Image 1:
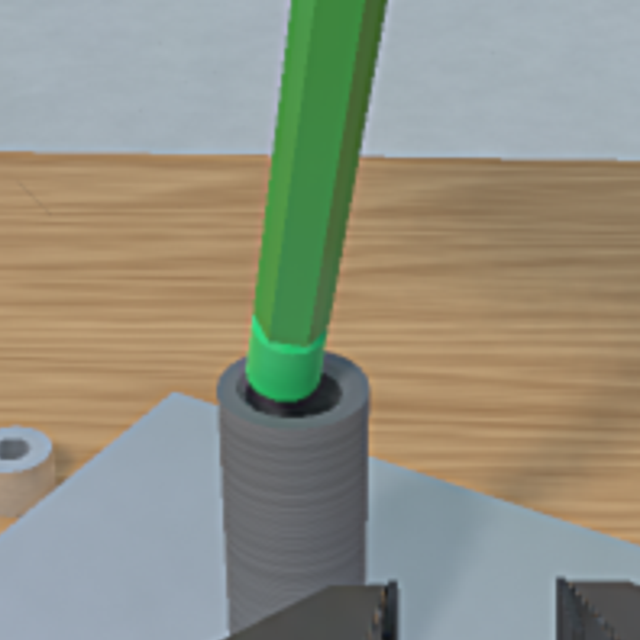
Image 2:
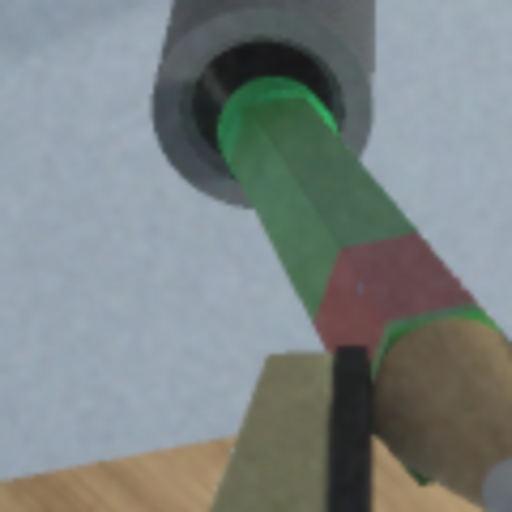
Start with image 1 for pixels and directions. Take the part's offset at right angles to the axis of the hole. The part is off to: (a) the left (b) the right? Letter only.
a

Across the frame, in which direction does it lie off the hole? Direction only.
left

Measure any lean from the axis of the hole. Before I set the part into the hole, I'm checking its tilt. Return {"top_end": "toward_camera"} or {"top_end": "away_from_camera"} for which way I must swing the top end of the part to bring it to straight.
{"top_end": "away_from_camera"}

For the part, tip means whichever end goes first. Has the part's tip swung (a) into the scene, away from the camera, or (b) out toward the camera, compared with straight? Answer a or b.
a

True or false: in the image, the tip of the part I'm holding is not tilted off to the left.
False

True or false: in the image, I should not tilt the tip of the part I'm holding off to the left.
True

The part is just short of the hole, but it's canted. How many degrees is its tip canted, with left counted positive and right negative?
+6°
